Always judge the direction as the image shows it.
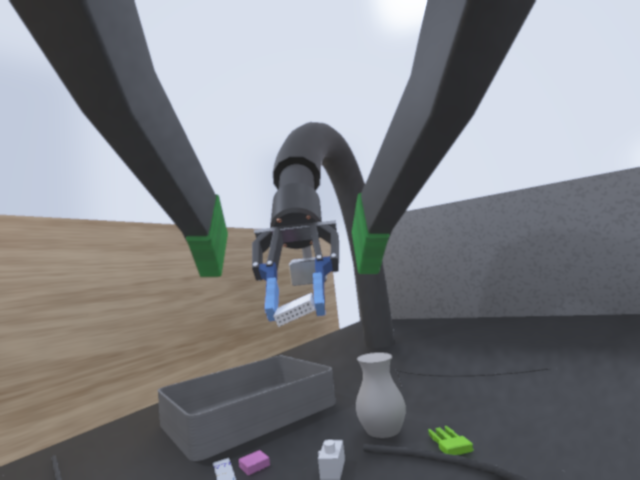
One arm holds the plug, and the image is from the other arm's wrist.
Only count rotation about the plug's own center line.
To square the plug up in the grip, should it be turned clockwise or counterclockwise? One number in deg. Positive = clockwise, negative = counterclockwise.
+18

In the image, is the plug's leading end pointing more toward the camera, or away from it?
Toward
